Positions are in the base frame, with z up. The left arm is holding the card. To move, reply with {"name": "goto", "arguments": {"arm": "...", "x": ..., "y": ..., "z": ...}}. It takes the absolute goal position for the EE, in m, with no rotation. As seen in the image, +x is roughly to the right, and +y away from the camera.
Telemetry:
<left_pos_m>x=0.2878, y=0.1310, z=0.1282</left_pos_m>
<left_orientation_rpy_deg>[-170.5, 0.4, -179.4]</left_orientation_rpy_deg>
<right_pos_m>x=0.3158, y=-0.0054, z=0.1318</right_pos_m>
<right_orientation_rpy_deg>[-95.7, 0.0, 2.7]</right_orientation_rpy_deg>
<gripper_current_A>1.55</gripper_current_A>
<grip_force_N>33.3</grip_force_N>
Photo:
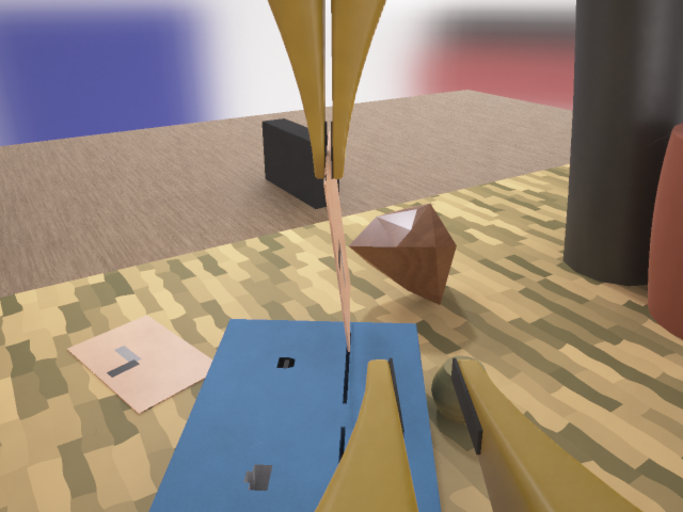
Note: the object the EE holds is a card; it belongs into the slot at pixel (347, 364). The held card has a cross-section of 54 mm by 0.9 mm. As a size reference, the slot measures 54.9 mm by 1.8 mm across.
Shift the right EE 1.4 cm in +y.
{"name": "goto", "arguments": {"arm": "right", "x": 0.3158, "y": 0.0086, "z": 0.1318}}

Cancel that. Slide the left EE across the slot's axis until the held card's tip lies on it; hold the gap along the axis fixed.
{"name": "goto", "arguments": {"arm": "left", "x": 0.2878, "y": 0.1060, "z": 0.1282}}

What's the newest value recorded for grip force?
33.3 N
